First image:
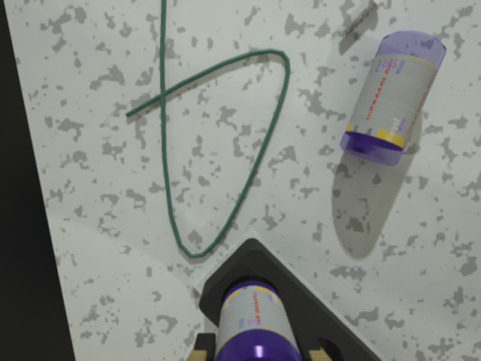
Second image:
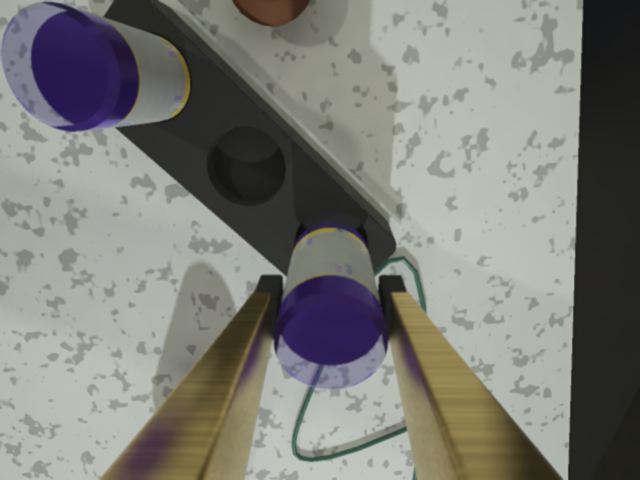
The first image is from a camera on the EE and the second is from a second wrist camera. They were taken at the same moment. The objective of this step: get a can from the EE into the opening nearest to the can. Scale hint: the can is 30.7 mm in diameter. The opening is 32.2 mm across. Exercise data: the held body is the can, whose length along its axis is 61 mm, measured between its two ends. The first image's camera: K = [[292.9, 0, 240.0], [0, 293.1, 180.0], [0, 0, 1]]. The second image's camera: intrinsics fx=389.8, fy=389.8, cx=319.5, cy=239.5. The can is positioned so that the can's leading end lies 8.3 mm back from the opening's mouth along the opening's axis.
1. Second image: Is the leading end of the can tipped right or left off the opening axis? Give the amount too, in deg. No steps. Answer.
1 degree left
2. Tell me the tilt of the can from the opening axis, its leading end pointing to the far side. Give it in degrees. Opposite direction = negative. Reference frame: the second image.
-1
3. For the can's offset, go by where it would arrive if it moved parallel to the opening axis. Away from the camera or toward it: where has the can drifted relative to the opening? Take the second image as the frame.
Away from it
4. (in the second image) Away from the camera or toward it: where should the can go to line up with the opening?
Toward it
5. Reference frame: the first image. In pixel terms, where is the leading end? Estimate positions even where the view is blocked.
[252, 309]
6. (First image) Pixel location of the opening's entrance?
[251, 305]
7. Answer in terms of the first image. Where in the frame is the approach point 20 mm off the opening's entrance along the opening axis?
[253, 324]
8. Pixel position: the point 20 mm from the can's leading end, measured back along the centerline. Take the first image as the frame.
[254, 330]
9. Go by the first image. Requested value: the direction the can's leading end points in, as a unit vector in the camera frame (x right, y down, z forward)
[0.00, 0.00, 1.00]
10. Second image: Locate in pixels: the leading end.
[330, 255]
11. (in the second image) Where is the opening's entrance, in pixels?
[331, 245]
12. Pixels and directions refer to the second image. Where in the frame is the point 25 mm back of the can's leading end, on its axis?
[330, 284]
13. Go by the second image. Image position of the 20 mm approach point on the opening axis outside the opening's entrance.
[330, 264]
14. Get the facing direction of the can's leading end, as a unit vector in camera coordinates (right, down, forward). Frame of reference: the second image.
[0.03, -0.36, 0.93]
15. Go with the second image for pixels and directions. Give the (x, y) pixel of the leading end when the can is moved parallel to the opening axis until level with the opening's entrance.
[330, 248]
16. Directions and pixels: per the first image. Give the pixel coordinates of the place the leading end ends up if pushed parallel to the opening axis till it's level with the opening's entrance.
[251, 302]
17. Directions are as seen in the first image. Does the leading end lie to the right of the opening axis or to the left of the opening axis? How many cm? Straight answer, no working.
0.02 cm right
